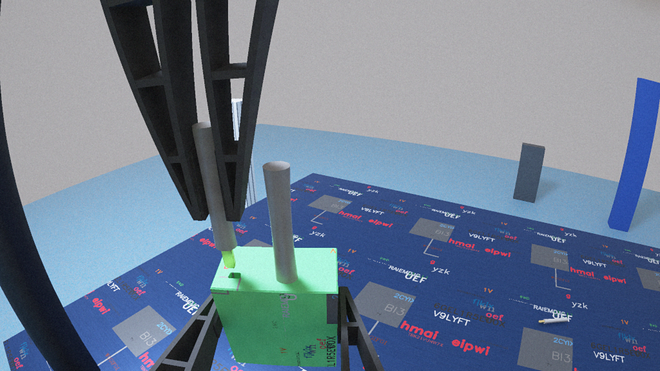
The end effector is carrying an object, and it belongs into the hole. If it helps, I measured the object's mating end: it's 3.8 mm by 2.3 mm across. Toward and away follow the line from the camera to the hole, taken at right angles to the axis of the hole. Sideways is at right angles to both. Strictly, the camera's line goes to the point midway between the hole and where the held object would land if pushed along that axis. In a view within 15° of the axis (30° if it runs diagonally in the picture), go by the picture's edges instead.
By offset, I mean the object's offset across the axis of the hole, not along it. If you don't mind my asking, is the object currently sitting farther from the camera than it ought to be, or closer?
farther
